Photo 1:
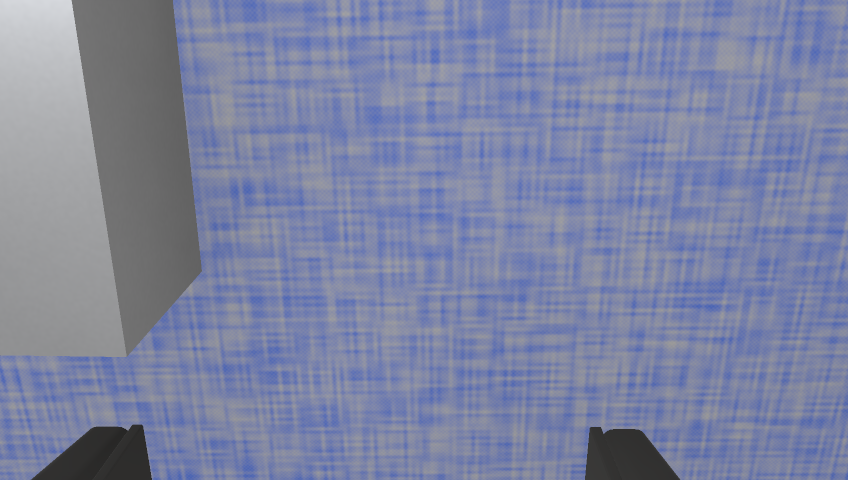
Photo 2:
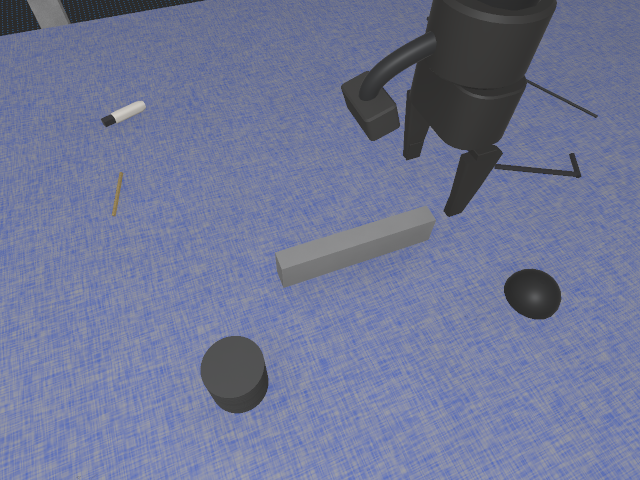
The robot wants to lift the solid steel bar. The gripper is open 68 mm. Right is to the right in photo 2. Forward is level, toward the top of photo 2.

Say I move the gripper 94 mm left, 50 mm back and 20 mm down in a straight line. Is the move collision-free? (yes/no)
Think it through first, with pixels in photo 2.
Path of the gripper's tip: [430, 182] to [331, 236]
Height above the table: 19 mm to -1 mm
After 16 mm, a finger hits the solid steel bar at [431, 212].
Answer: no
